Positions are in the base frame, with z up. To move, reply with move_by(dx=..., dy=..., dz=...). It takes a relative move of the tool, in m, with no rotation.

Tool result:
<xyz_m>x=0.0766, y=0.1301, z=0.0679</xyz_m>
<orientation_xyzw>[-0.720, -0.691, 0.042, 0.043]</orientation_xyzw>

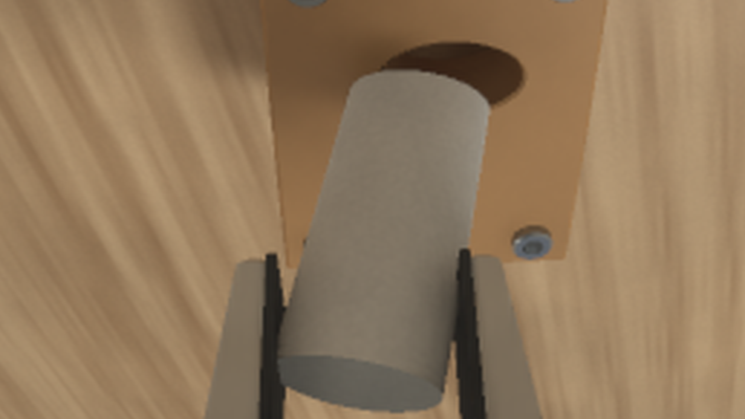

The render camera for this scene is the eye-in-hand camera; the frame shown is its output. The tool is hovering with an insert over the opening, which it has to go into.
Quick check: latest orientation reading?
[-0.720, -0.691, 0.042, 0.043]
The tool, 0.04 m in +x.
move_by(dx=0.0400, dy=0.0000, dz=0.0000)
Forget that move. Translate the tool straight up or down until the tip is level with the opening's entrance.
move_by(dx=0.0000, dy=0.0000, dz=-0.0039)
